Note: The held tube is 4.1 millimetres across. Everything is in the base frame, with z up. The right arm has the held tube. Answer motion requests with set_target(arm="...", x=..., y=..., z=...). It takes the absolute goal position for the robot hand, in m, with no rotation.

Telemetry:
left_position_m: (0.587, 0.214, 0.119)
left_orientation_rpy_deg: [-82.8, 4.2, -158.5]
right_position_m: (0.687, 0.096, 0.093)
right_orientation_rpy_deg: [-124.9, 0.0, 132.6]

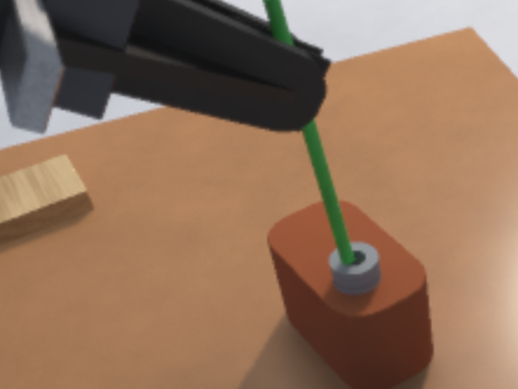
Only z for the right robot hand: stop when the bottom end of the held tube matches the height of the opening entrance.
set_target(arm="right", x=0.687, y=0.096, z=0.093)
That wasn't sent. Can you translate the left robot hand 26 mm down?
set_target(arm="left", x=0.587, y=0.214, z=0.093)
